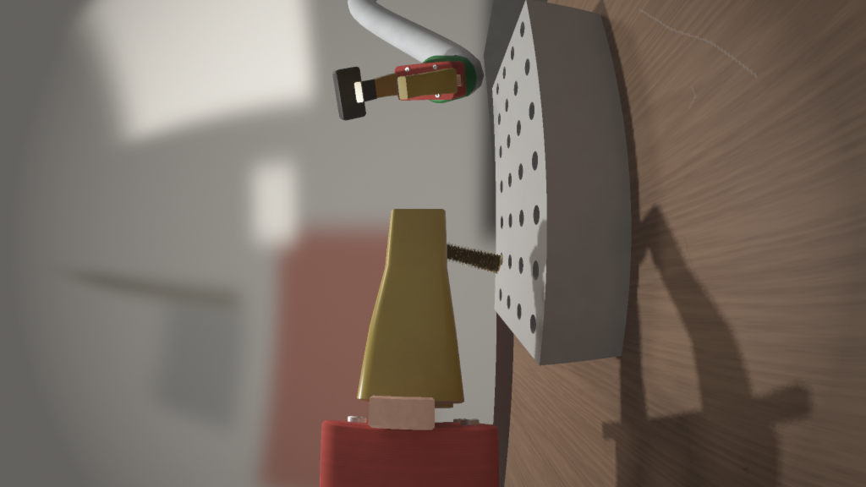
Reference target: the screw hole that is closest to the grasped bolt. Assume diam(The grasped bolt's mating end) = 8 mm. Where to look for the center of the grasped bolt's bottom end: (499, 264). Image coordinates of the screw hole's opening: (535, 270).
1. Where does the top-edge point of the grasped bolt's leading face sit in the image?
(501, 254)

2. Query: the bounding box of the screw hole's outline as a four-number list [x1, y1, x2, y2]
[532, 260, 538, 280]

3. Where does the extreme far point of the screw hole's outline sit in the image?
(532, 270)

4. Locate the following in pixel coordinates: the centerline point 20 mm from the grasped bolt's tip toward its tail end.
(449, 252)

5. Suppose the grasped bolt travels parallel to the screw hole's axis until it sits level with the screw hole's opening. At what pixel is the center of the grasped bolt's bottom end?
(539, 264)

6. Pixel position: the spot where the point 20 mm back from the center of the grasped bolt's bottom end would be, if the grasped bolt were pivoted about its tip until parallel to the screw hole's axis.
(448, 264)

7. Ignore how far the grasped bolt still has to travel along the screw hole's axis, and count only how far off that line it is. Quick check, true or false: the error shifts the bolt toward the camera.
True

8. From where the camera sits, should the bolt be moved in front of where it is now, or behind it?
behind

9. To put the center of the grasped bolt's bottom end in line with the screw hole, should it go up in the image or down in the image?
down

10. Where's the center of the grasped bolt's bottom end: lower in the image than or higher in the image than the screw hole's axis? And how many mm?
higher, 2.5 mm

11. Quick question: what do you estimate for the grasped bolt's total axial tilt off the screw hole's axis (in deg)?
14.1 degrees
